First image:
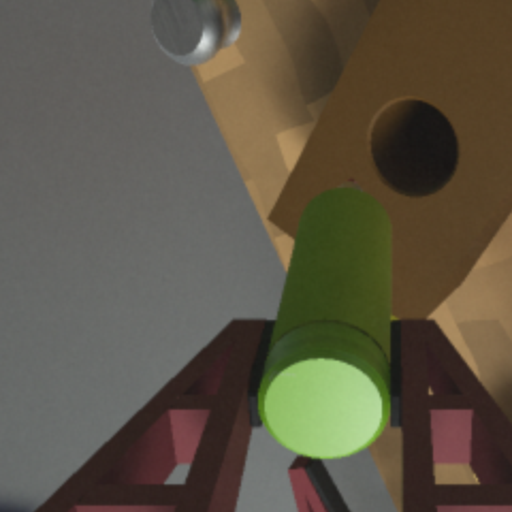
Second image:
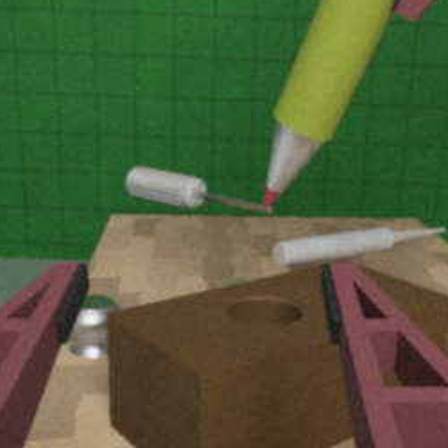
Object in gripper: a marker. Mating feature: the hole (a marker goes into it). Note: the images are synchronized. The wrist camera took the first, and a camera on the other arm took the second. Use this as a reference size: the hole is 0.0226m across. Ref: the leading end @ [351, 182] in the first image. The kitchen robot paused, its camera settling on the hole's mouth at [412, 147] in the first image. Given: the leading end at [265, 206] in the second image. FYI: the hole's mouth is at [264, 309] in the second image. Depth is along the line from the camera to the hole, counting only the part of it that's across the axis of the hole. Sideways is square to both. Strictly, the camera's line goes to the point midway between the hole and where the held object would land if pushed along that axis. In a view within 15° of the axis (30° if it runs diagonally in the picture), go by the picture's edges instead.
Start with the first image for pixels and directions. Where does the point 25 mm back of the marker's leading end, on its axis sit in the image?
[345, 228]
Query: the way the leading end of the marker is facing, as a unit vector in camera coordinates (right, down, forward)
[0.00, -0.48, 0.88]
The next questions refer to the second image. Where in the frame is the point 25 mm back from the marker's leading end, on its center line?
[300, 129]
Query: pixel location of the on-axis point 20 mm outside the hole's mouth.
[267, 246]
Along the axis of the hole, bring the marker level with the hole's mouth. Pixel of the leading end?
[261, 310]
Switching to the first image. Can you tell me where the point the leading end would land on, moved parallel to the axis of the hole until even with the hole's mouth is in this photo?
[409, 151]
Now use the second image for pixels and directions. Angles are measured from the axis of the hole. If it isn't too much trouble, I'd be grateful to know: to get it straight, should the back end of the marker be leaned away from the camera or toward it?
Away
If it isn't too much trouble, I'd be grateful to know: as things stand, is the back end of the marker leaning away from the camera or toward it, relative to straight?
Toward
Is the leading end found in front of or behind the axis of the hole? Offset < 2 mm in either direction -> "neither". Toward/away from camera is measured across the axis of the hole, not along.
neither
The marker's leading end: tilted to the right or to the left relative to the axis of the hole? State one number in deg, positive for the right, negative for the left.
-19.9
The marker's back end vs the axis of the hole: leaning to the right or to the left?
right
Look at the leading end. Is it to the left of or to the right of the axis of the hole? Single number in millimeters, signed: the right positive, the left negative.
-1
